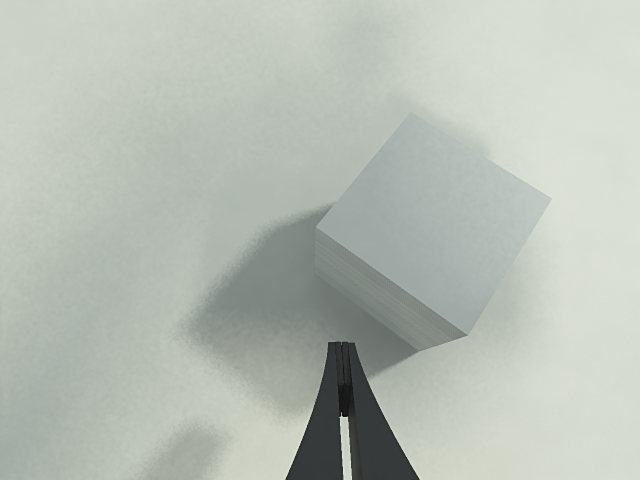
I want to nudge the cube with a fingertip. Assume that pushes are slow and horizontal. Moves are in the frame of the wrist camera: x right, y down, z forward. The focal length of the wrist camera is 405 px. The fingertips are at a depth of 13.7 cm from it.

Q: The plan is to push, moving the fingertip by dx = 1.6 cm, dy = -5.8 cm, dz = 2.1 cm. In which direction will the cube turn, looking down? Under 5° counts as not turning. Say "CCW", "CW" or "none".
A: CW

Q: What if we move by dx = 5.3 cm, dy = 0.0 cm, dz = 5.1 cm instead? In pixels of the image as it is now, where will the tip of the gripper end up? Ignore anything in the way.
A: (449, 325)
